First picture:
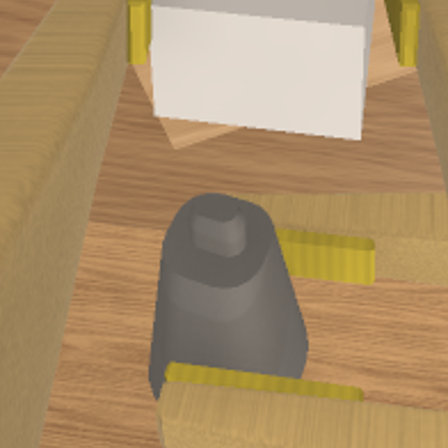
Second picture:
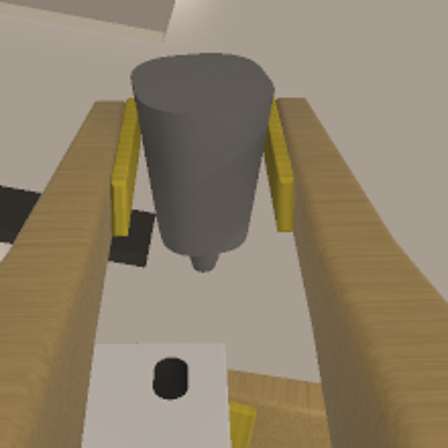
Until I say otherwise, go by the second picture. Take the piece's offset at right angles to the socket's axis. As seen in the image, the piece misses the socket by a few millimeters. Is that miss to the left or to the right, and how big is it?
To the right, 4.1 mm
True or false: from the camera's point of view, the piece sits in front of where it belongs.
False
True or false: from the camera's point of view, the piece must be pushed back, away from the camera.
False
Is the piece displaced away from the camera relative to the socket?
Yes
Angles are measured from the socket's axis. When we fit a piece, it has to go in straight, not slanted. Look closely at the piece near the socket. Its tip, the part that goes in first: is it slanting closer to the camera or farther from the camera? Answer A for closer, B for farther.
B
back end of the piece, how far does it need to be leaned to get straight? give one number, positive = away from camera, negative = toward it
+1.8°
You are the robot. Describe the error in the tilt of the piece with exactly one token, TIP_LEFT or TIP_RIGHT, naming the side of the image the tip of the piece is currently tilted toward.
TIP_RIGHT
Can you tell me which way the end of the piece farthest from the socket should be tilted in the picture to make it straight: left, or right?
Right
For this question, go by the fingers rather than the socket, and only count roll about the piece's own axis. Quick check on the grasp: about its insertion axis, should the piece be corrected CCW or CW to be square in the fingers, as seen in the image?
CW
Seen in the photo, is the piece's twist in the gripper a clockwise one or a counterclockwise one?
It's a counterclockwise twist.
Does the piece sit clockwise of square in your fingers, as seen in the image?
No
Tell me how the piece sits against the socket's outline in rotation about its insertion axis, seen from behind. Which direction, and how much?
Counterclockwise, 10.9 degrees
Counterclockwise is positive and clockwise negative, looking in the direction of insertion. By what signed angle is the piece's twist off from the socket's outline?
+10.9°
